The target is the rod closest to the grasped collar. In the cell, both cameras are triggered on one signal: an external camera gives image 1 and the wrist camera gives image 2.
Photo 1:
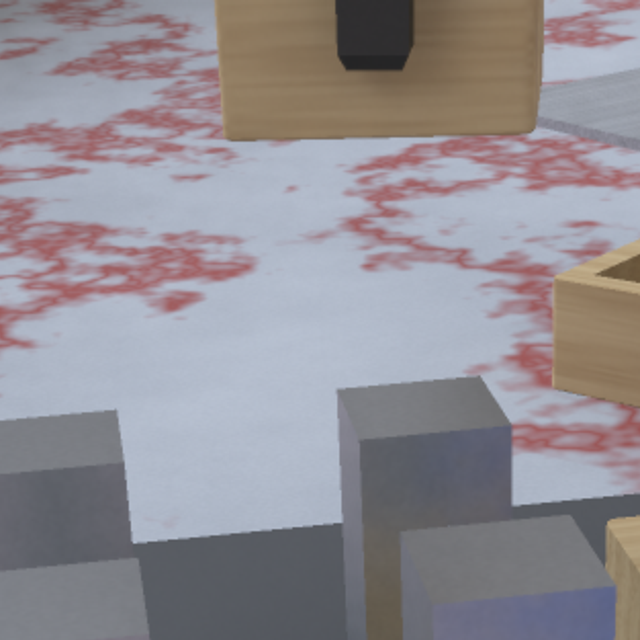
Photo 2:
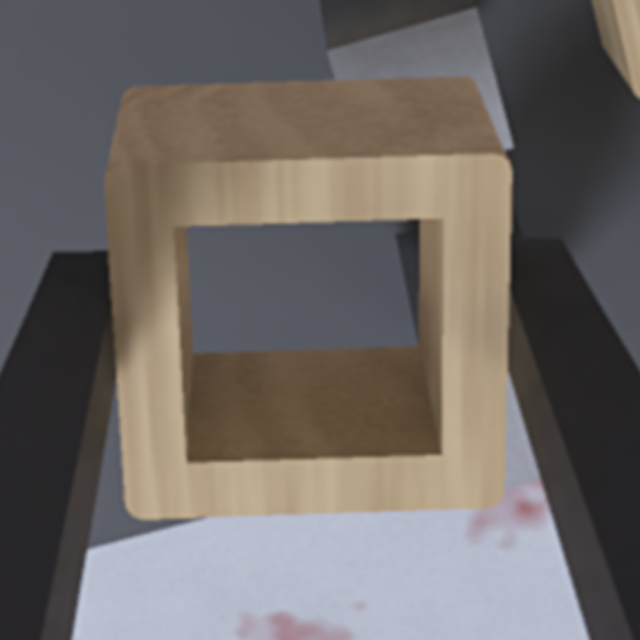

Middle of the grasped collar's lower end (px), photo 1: [390, 104]
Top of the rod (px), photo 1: [421, 406]
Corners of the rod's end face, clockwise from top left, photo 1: [336, 389], [480, 375], [512, 425], [359, 439]
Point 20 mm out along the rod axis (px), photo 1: [417, 215]
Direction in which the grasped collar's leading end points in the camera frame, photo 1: [0.05, 0.87, 0.48]
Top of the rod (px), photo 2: [421, 99]
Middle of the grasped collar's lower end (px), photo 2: [303, 245]
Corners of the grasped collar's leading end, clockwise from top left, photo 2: [120, 85], [479, 74], [474, 394], [140, 404]
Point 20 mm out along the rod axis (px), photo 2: [442, 169]
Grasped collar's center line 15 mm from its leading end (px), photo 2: [309, 320]
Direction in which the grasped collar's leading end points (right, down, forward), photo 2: [-0.01, -0.35, 0.94]
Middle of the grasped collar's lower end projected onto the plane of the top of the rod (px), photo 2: [295, 137]
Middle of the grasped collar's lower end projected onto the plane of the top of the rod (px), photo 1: [398, 365]
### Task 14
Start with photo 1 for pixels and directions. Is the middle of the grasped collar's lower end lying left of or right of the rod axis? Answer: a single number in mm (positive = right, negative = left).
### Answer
-2.4
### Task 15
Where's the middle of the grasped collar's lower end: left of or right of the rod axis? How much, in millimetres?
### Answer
Left, 2.4 mm
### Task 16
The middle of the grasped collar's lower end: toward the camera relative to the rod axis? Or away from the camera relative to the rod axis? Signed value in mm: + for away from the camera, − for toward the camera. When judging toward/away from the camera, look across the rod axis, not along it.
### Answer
13.4
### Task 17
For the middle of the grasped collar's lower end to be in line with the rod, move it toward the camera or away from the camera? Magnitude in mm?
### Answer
Toward, 13.4 mm
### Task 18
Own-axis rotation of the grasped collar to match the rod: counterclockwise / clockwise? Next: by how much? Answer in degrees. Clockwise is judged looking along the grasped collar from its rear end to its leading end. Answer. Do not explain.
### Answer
Counterclockwise, 15°
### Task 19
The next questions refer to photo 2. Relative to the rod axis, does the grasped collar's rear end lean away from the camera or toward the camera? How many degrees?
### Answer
0°
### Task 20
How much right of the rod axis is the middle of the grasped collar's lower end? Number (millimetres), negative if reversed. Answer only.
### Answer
-13.6
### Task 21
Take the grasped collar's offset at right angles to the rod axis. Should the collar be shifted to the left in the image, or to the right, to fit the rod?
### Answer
It should be shifted to the right.
